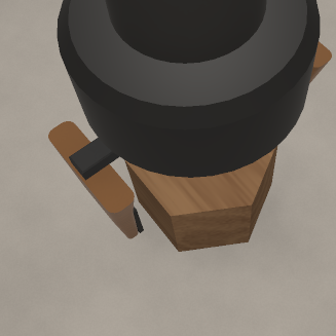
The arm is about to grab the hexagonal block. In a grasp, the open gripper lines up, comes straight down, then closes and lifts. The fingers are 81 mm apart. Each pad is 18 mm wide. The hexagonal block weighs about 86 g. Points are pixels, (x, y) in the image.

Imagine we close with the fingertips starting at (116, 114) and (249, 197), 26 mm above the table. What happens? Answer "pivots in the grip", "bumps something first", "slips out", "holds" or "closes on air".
bumps something first
